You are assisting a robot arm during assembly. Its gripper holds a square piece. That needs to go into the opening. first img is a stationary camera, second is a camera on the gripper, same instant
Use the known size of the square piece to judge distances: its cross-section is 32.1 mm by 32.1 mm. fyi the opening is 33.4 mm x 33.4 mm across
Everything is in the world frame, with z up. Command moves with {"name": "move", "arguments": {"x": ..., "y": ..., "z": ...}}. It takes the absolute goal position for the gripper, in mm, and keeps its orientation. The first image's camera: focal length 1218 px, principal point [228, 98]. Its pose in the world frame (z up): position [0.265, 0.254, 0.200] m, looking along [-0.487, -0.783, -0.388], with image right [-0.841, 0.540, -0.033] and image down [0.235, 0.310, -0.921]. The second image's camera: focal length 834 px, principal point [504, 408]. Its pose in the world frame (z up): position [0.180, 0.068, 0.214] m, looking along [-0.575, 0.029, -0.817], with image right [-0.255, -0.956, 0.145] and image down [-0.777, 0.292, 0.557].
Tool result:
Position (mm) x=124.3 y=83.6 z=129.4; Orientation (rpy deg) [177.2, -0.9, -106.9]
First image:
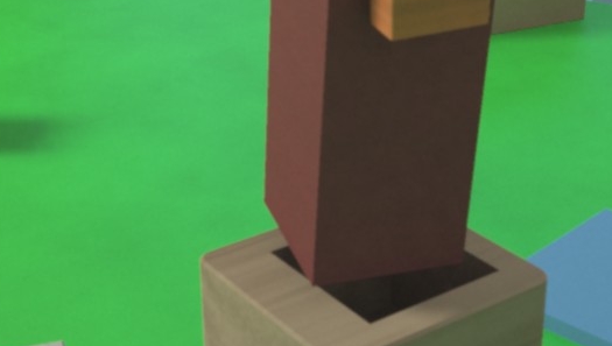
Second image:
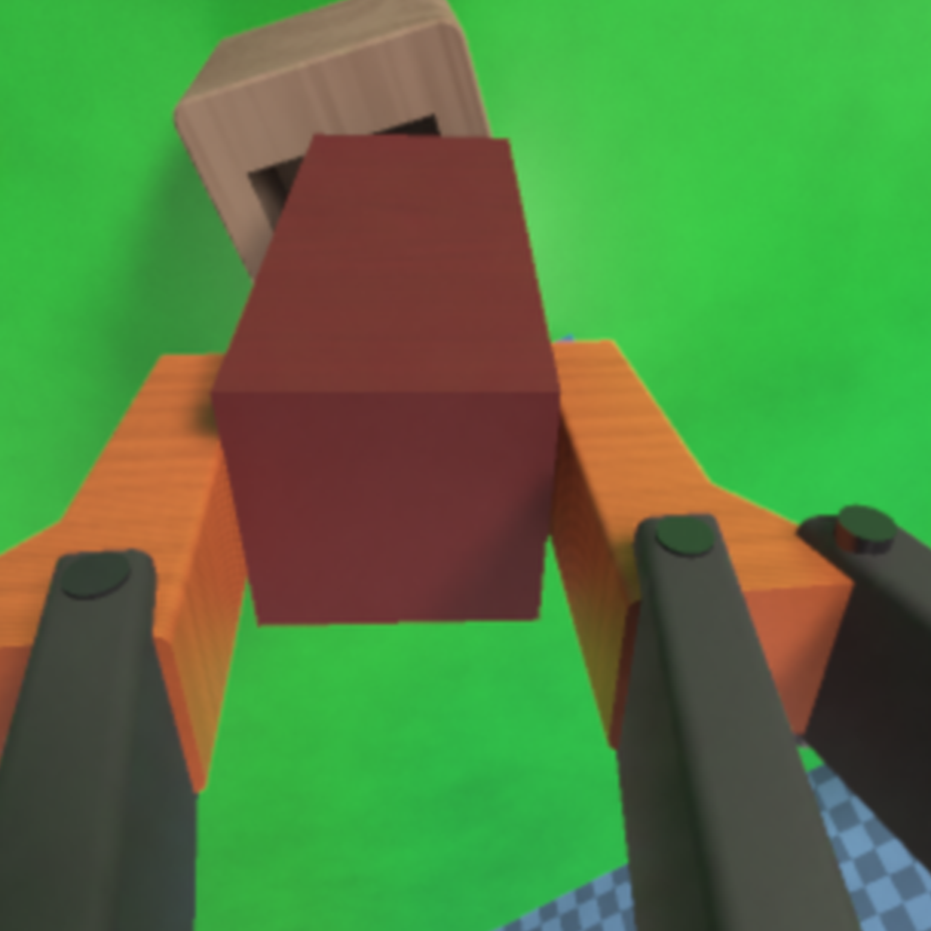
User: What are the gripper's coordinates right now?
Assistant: x=124.3 y=83.6 z=129.4
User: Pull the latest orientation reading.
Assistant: [177.2, -0.9, -106.9]
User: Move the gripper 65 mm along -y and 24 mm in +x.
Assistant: {"name": "move", "arguments": {"x": 148.3, "y": 18.6, "z": 129.4}}
